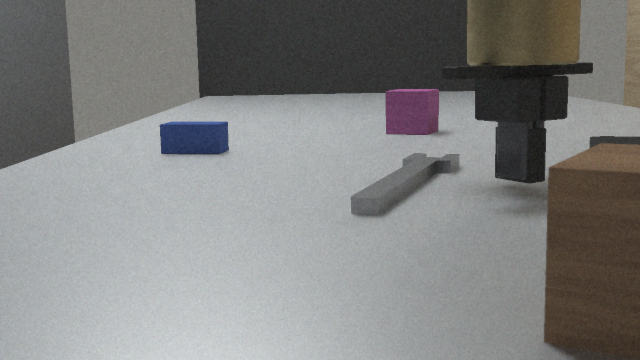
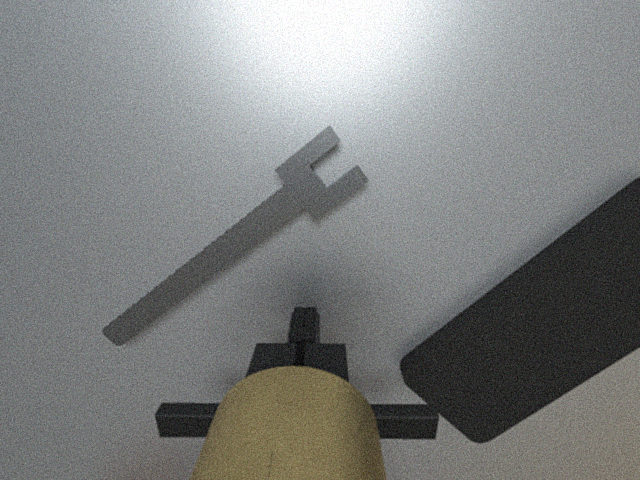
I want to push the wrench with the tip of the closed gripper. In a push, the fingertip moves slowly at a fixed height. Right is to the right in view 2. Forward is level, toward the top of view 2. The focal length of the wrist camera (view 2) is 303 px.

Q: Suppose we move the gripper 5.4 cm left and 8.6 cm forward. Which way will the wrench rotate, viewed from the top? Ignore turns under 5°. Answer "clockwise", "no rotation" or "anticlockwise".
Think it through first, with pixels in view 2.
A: The push goes from [306, 327] to [181, 160].
In view 2, it goes mostly up.
The center of mass is at [229, 245].
The push's line passes right of the center of mass.
Pushing up, right of the center of mass, turns it counterclockwise.
Answer: anticlockwise
